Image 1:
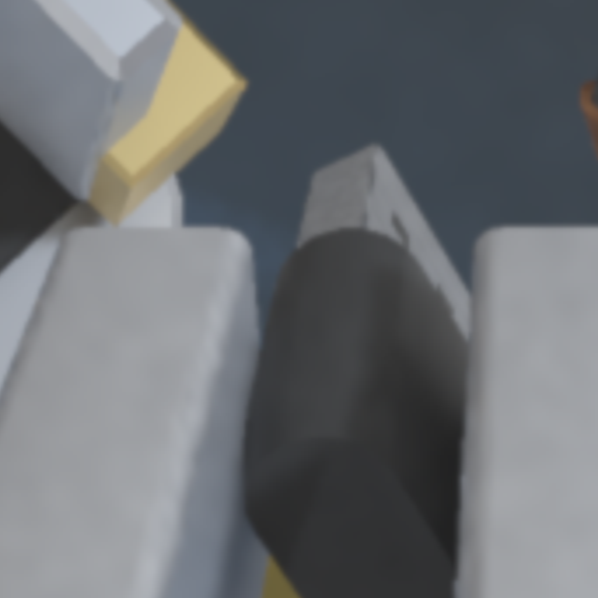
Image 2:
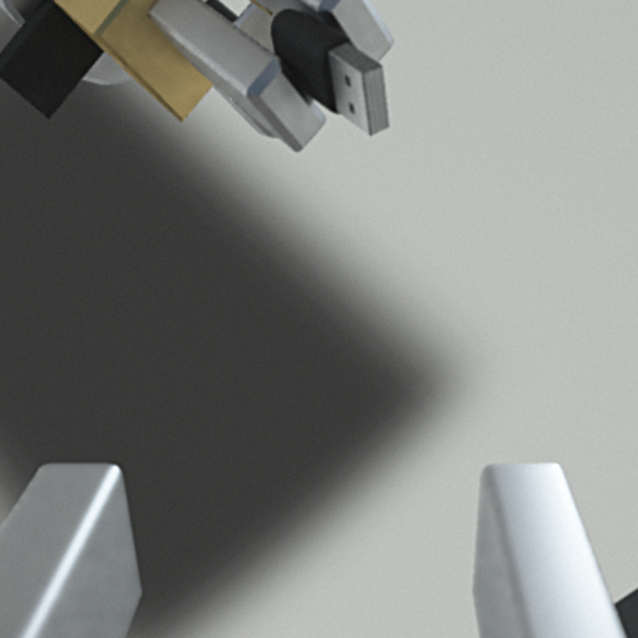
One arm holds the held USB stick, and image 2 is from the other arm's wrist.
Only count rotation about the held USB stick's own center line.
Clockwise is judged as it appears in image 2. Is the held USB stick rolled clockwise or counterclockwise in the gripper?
Clockwise
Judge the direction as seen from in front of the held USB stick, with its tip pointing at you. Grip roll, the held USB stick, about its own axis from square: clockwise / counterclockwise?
Clockwise
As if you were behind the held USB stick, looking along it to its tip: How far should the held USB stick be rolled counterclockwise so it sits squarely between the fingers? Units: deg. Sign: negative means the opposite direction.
-27
